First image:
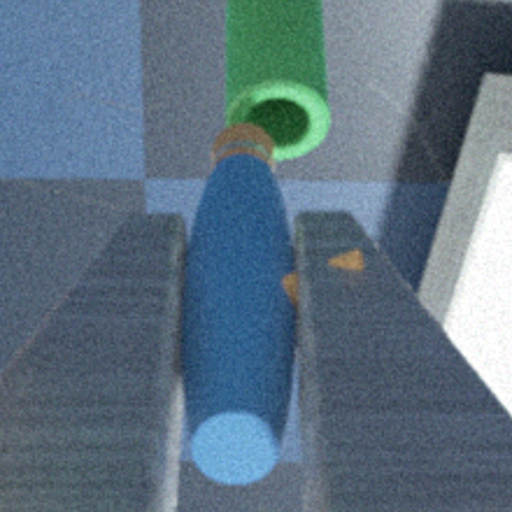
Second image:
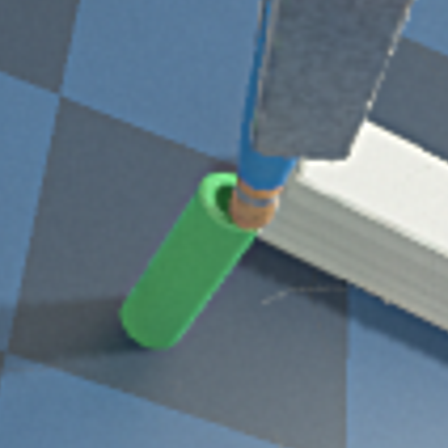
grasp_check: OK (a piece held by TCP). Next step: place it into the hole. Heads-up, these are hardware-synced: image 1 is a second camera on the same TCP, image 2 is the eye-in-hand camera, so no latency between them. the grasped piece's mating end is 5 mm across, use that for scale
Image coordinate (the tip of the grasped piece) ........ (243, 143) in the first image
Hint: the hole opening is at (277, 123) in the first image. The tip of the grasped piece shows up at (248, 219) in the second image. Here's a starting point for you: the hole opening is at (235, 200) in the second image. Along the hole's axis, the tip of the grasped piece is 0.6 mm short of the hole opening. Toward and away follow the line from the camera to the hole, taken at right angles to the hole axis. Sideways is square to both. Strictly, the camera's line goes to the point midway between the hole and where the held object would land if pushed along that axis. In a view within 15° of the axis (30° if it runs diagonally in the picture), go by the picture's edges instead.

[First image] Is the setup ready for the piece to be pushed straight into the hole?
No. Tilt the piece's rear end 16° away from the camera, pivoting on its tip. Move the piece 2.8 mm right and 1.5 mm towards the camera. Then slide it straight in.

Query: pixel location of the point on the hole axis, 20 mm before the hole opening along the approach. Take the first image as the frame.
(282, 304)

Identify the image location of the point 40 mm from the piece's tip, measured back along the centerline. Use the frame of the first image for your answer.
(235, 434)

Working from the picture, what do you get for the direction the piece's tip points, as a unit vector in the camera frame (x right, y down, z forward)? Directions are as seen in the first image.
[0.01, -0.40, 0.92]

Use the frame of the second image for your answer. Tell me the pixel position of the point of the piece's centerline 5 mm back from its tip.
(258, 187)

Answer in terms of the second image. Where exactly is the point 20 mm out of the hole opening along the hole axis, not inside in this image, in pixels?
(323, 71)

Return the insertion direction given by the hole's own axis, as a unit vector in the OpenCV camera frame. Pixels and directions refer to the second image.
[-0.36, 0.47, 0.81]

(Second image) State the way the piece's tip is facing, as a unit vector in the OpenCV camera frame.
[-0.10, 0.52, 0.85]

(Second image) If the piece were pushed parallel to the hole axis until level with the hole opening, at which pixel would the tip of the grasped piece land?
(246, 222)

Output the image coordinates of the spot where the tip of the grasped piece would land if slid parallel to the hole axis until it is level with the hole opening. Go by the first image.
(243, 138)

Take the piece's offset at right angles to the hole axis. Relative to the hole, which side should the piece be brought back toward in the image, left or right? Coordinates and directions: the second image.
Left

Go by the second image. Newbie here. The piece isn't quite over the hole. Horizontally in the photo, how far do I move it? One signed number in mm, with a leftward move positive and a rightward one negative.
+2.5 mm
